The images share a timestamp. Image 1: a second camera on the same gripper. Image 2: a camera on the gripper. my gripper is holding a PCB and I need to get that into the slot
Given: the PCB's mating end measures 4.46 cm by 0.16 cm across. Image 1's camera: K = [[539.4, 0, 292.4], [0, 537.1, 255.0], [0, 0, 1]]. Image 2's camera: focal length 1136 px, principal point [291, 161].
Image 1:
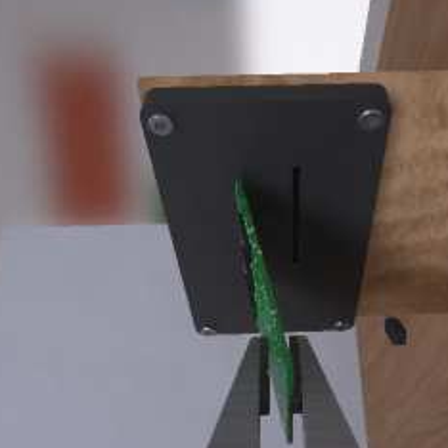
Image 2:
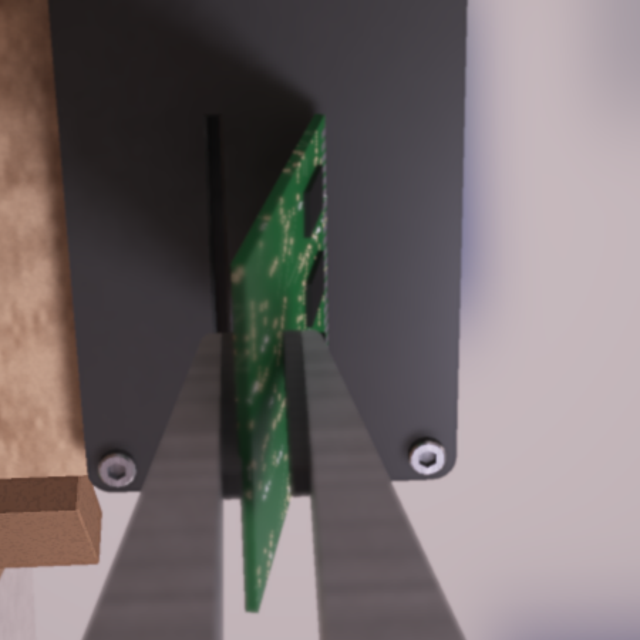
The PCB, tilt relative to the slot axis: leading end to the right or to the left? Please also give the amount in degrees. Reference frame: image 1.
12° left

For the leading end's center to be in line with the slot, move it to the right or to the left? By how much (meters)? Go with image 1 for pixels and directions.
0.0171 m right

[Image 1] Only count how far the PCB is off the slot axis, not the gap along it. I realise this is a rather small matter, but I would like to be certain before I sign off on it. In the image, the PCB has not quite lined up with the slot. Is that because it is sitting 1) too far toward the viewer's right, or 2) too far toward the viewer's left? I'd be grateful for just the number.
2

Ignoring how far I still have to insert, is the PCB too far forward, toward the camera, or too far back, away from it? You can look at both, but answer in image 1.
It's too far back.

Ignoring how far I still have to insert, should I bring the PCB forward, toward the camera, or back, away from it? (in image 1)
I should bring it forward.

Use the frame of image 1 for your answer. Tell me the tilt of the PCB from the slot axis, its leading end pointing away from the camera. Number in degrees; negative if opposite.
1

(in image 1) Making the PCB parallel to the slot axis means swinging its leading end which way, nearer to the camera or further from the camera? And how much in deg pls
1° nearer
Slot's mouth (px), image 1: [296, 221]
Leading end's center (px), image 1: [242, 228]
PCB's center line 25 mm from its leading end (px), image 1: [258, 290]
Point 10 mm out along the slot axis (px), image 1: [297, 245]
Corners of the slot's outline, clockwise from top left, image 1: [293, 168], [300, 168], [298, 264], [292, 264]
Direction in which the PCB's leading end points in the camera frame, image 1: [-0.25, -0.75, 0.62]
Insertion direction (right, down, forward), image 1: [-0.04, -0.78, 0.63]
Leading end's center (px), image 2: [322, 244]
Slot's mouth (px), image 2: [218, 248]
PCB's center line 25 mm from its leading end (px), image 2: [297, 308]
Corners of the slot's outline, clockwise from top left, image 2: [206, 117], [219, 116], [229, 371], [217, 371]
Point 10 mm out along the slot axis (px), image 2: [216, 271]
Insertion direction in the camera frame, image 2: [-0.04, -0.29, 0.96]
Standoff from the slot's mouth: 0.0018 m
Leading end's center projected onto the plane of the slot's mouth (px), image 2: [321, 240]
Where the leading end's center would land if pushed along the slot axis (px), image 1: [242, 224]
